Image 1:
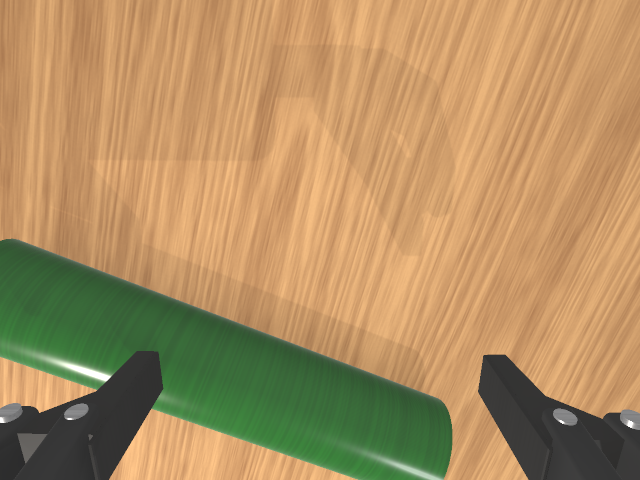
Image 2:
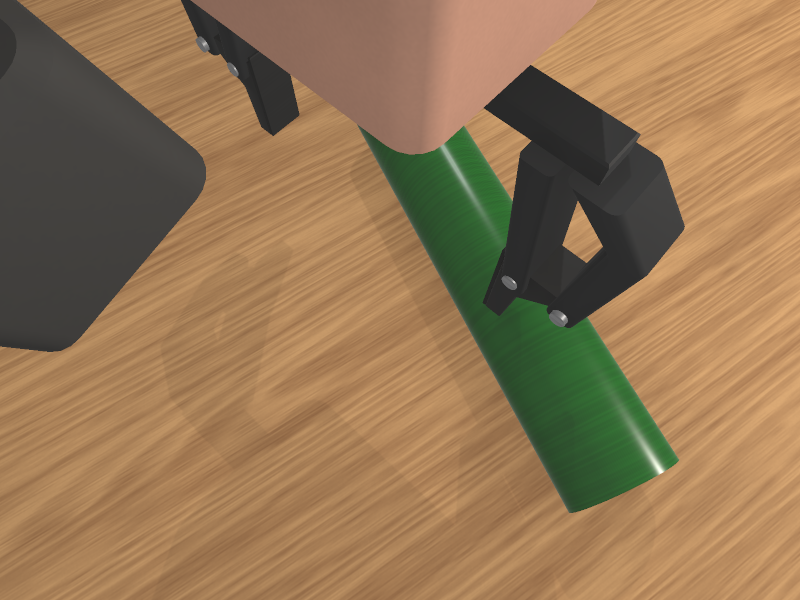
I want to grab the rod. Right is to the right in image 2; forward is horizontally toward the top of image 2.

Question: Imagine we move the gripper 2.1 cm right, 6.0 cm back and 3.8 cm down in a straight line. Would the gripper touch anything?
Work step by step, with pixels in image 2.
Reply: Path of the gripper's tip: (383, 201) to (442, 405)
Height above the table: 4.3 cm to 0.5 cm
After 1.3 cm, a finger hits the rod at (534, 327).
Answer: Yes
